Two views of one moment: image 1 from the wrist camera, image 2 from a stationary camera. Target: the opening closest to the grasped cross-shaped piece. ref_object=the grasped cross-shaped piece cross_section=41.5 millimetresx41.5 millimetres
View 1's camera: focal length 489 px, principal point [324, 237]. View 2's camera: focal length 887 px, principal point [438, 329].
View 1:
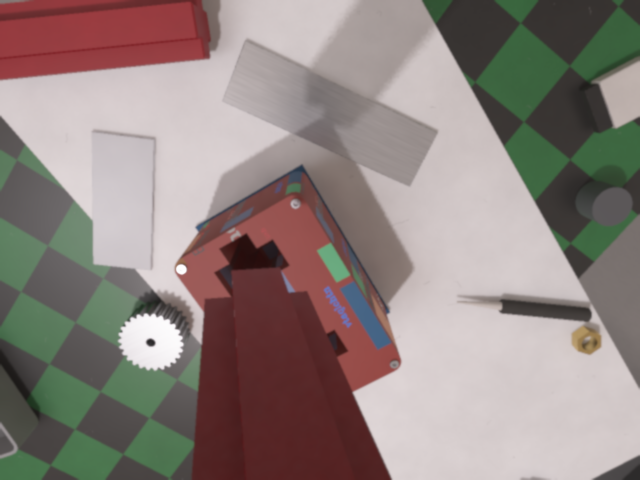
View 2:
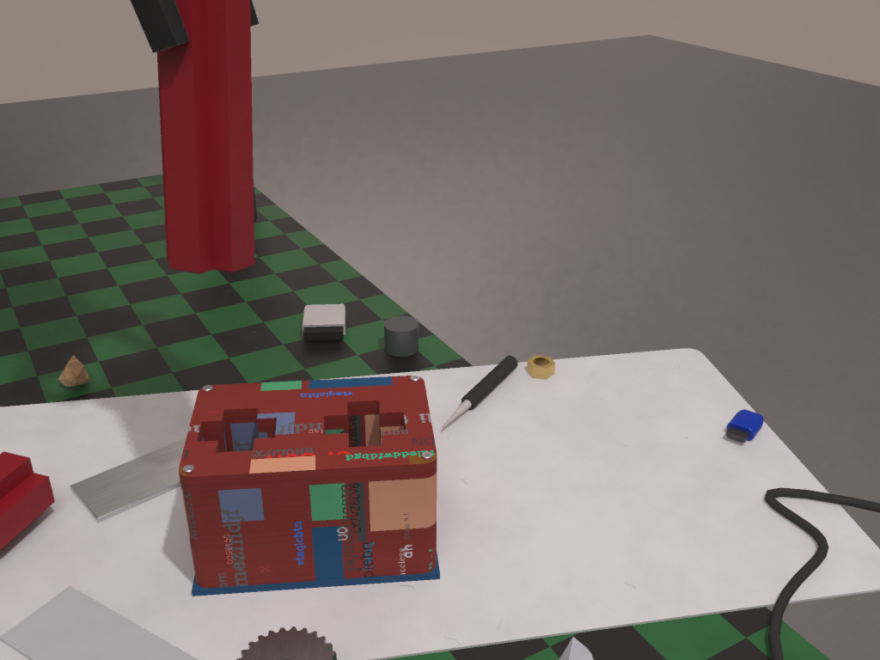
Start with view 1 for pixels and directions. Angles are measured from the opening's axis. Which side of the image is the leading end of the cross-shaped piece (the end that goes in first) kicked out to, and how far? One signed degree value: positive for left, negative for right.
9°

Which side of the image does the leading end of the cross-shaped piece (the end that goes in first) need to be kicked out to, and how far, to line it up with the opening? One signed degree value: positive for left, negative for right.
-9°

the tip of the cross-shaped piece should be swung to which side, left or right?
right

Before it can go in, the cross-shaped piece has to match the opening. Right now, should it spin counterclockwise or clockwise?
counterclockwise

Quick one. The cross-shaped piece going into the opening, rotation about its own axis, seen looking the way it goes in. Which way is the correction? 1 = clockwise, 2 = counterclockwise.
2

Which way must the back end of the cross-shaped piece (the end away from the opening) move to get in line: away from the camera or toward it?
Away from the camera

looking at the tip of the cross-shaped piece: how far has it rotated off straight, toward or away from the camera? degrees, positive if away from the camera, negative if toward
+5°

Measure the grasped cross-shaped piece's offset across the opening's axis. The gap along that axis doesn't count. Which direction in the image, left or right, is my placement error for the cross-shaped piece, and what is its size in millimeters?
Right, 9 mm

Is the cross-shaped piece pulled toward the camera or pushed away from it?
pulled

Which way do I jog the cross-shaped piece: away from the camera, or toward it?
away

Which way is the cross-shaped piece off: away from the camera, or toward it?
toward
